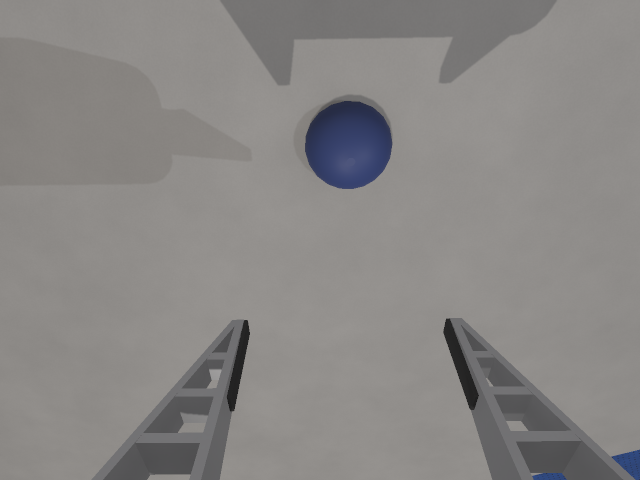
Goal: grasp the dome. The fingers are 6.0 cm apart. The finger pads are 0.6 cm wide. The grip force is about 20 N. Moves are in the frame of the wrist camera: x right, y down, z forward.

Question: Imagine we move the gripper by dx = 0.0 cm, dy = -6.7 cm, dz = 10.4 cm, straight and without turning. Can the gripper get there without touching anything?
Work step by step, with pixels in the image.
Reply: Path of the gripper's tip: (346, 325) to (335, 168)
Height above the table: 9.8 cm to -2.5 cm
After 10.0 cm, a finger hits the table at (397, 181).
Answer: No

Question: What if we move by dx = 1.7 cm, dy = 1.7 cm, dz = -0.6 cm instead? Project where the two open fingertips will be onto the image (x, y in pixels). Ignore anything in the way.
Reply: (304, 387) and (509, 386)

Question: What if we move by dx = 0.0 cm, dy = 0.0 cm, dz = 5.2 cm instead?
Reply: (270, 300) and (407, 299)

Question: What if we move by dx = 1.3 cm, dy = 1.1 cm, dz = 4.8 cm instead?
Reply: (299, 326) and (440, 325)

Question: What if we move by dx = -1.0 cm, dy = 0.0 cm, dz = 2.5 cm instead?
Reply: (234, 312) and (397, 310)
